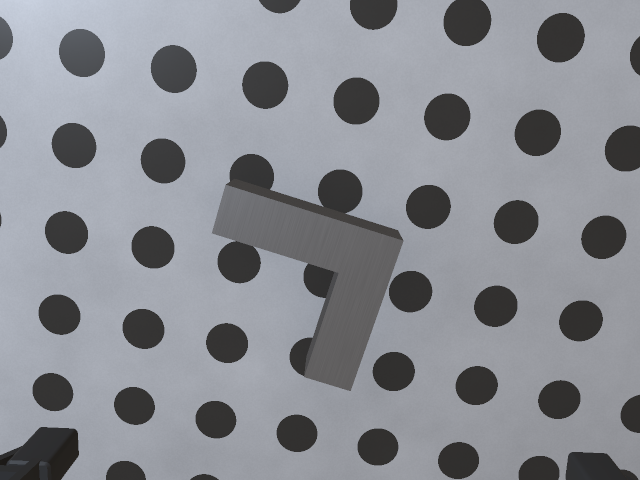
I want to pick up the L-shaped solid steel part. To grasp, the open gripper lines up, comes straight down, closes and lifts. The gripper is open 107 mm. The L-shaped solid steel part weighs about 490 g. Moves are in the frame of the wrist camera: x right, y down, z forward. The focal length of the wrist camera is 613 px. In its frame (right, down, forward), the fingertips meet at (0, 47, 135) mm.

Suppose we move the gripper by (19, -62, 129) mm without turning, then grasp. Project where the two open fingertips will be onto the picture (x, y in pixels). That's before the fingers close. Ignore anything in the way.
(241, 200) and (489, 210)

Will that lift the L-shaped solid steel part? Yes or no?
No
